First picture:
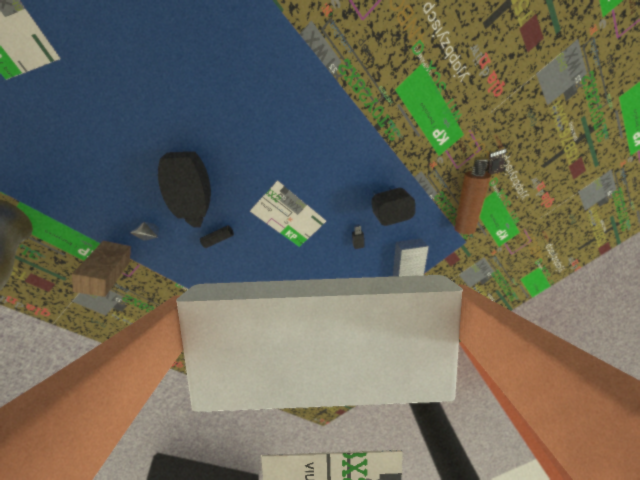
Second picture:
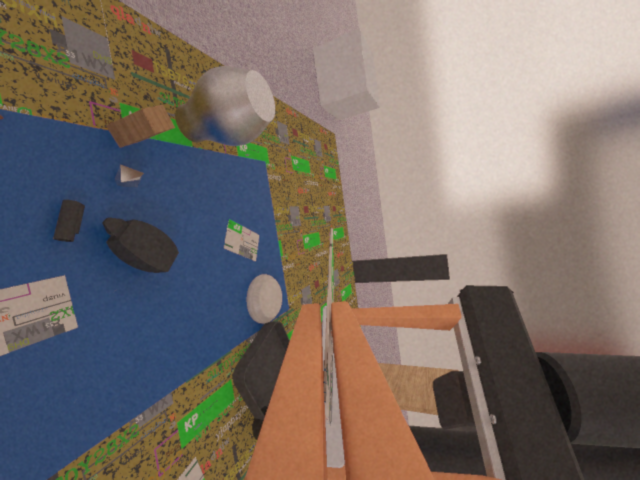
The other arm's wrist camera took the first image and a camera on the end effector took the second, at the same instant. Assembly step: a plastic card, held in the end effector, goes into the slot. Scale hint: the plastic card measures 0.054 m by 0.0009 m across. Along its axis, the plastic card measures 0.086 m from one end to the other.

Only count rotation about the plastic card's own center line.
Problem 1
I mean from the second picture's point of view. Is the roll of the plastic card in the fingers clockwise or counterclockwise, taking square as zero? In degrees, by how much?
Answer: clockwise, 6°
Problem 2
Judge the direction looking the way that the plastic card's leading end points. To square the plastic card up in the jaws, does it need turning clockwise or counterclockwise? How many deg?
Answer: counterclockwise, 6°
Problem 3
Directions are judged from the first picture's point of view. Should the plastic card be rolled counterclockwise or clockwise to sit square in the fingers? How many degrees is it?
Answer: clockwise, 6°
